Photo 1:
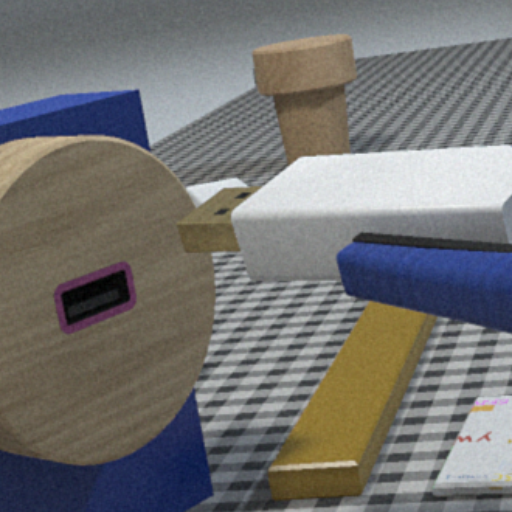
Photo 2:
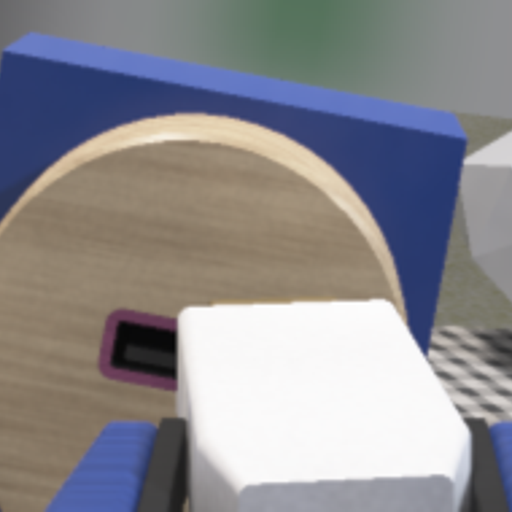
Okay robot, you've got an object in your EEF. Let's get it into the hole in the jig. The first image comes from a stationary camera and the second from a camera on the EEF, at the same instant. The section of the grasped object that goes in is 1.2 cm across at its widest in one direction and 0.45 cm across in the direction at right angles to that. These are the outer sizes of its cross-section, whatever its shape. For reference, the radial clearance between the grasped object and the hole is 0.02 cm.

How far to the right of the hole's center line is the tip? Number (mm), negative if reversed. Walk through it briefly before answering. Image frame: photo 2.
Tip at (272, 321), hole at (172, 354)
Gap along the axis ≈ 15.2 mm
Pushed straight in, it lands at (276, 281)
Its miss has a component of 88.3 px to the right
Scale that way ≈ 9.75 px/mm
Offset = 88.3 / 9.75 = 9.1 mm
Answer: +9.1
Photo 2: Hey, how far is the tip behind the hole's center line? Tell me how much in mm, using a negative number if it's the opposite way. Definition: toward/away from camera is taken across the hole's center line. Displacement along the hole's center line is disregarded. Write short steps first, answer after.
Photo 2: tip at (272, 321), hole at (172, 354)
Photo 1: tip at (204, 219), hole at (96, 297)
Let g be the gap along the axis, d the offset away from photo 2's camera, and s the offset to the right in photo 2
s ≈ 9.1 mm
In photo 2 it looks -5.2 mm out along the axis: 0.29 g + 0.95 d - 0.08 s = -5.2
In photo 1 it looks 13.9 mm out along the axis: 0.66 g + 0.26 d + 0.71 s = 13.9
Solving: g = 14.9 mm, d = -9.3 mm
Answer: -9.3
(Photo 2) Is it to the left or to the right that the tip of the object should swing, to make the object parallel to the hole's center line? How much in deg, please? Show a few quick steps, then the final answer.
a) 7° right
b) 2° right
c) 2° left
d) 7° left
Tip at (272, 321)
30 mm back along its center line: (311, 433)
If it were straight, that would be at (264, 428)
The difference has a component of 47.1 px to the right
At about 13.11 px/mm, that's 47.1 / 13.11 = 3.6 mm
Its rear end leans asin(3.6 / 30) = 7° that way, so its tip points to the left
Answer: a
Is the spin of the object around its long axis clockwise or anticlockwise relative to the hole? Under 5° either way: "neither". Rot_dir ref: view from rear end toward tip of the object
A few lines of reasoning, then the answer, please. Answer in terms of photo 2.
Across its tip, its midline runs from (208, 323) to (336, 319)
Matched to the hole, that would run from (210, 311) to (335, 331)
So it's rolled about 11° anticlockwise
Answer: anticlockwise
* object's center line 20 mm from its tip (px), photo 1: (324, 216)
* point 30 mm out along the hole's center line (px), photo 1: (250, 308)
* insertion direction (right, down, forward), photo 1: [-0.75, -0.06, 0.66]
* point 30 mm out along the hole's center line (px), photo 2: (144, 457)
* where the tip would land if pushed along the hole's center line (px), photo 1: (130, 218)
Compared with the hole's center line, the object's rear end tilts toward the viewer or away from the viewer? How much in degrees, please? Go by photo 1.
6° away
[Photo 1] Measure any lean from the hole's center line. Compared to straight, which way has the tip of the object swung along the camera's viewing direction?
Toward the camera
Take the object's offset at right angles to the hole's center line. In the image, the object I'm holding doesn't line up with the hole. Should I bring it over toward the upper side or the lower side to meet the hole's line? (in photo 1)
lower
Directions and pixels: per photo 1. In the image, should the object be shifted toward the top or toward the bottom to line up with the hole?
Toward the bottom
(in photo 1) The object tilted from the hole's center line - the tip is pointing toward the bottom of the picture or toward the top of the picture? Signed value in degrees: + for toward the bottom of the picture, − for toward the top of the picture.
+3
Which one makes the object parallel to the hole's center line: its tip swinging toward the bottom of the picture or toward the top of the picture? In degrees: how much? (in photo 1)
3° up
